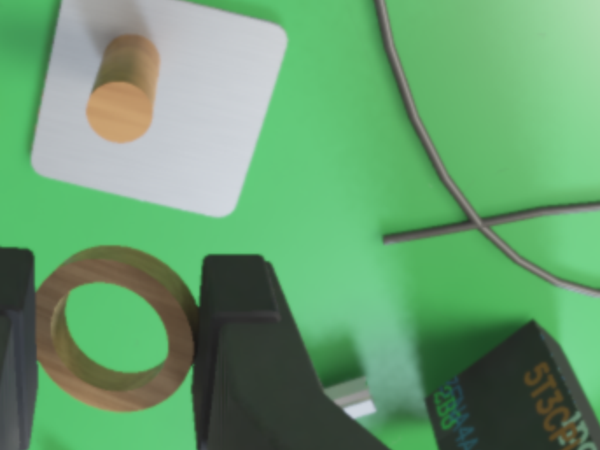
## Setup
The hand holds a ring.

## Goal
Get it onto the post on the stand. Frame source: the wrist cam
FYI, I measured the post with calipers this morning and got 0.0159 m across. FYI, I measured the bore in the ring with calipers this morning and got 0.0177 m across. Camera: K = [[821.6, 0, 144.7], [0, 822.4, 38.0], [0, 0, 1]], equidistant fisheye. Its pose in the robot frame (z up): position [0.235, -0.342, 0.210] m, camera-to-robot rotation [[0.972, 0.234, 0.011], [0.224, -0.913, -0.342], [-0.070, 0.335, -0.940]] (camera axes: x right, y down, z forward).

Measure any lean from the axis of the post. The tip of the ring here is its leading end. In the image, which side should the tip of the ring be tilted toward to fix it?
Left

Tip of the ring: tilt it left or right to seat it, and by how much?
Left by 14°

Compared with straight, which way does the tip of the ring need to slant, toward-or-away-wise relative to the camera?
Toward the camera

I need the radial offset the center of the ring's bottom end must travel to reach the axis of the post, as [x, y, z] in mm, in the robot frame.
[-7.4, -3.1, 0.0]

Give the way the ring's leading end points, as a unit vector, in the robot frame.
[0.25, -0.17, -0.95]

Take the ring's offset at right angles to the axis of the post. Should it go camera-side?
No.

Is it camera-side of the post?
Yes.

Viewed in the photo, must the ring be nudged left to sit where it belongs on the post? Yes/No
Yes

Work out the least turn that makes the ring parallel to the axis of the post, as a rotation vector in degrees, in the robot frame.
[10, 15, 0]

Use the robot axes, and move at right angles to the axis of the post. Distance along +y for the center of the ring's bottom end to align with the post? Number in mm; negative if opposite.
-3.1

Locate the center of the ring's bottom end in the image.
(120, 321)

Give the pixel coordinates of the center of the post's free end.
(119, 113)

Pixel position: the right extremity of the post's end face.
(152, 119)

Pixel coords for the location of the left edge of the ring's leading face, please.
(44, 296)

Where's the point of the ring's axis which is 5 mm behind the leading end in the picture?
(110, 335)

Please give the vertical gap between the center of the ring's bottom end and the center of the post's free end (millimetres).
77.4

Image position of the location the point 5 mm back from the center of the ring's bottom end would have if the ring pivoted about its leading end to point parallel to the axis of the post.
(117, 342)

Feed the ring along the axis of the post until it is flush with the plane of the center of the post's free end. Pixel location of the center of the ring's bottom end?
(152, 108)
